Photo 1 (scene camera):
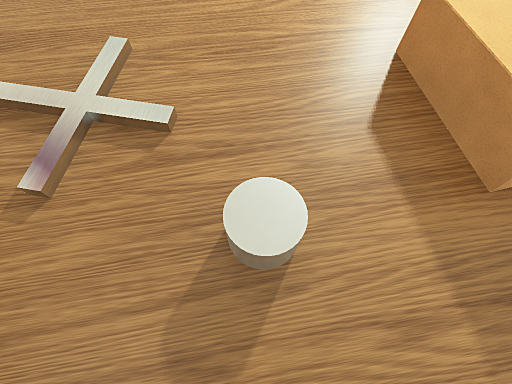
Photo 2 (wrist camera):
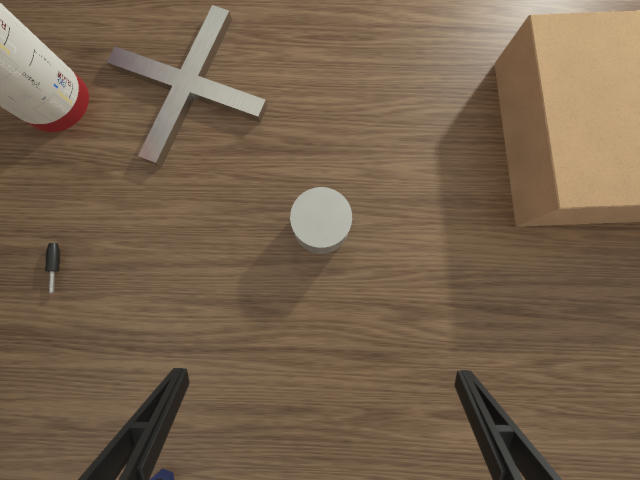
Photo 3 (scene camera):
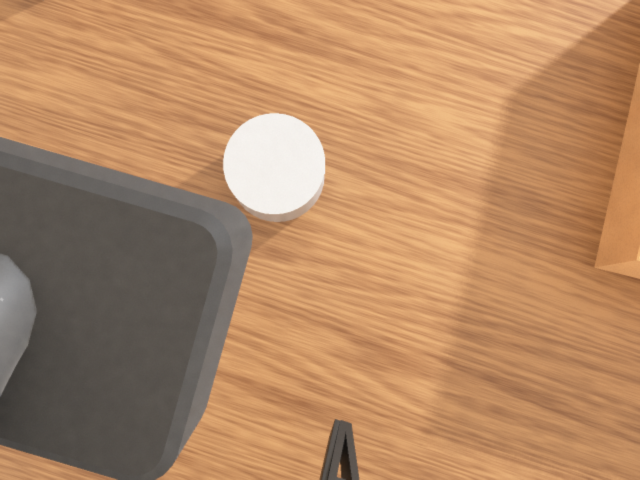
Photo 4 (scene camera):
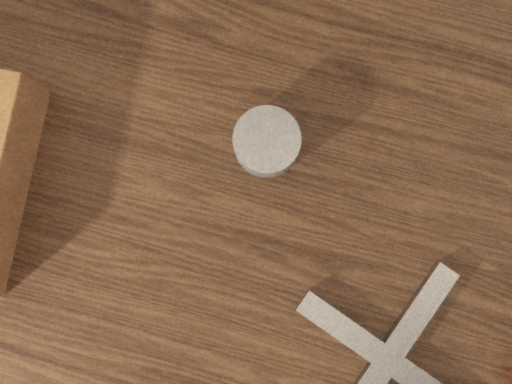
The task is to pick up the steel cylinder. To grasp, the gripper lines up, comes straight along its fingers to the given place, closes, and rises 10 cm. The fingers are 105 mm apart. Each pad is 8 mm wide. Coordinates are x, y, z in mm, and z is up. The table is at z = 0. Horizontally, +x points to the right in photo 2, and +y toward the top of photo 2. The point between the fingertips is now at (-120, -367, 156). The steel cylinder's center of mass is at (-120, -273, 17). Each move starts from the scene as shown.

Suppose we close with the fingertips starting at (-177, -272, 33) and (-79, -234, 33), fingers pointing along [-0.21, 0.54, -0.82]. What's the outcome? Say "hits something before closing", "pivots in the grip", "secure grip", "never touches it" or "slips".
slips

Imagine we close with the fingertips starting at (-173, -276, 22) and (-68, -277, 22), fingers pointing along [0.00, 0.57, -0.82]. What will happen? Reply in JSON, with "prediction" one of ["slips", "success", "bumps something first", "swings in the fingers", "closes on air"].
{"prediction": "success"}

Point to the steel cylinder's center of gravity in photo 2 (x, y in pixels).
(321, 221)

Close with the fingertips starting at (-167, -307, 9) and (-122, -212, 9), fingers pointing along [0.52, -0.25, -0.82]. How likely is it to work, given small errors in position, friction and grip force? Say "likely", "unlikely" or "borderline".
unlikely

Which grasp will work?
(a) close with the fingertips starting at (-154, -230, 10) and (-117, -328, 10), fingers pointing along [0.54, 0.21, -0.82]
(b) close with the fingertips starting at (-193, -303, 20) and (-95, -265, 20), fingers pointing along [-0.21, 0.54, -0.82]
(b)

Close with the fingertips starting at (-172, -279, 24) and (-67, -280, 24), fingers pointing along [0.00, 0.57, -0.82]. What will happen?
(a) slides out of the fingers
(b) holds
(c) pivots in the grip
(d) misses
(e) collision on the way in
b

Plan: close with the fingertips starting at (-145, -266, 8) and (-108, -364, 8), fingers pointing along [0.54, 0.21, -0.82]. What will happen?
A finger catches its edge, and pushes it aside.

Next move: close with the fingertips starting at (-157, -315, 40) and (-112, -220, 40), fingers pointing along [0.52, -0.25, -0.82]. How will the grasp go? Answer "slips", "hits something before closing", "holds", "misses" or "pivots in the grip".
misses

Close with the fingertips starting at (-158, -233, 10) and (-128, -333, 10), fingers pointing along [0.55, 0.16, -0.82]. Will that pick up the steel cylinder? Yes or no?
No

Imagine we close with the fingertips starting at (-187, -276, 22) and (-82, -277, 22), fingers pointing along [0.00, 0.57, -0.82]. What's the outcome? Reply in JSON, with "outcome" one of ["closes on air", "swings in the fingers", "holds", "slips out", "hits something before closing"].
{"outcome": "holds"}

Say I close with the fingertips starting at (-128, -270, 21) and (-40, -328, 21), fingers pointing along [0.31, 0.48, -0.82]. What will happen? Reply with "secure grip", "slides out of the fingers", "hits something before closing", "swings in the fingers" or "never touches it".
hits something before closing

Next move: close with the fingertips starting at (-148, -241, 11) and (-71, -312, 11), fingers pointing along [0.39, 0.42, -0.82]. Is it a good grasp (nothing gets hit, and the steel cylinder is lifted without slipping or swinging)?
Yes
